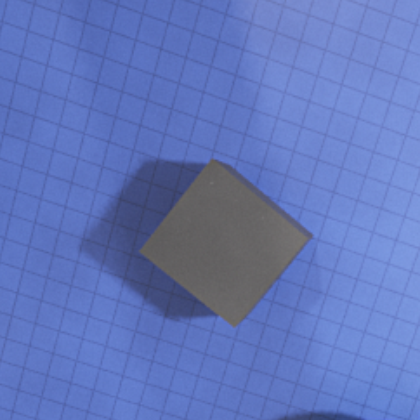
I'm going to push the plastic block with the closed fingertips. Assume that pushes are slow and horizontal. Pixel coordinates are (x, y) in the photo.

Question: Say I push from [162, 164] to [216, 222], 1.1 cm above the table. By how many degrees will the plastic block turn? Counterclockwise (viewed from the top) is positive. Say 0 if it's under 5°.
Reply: 0
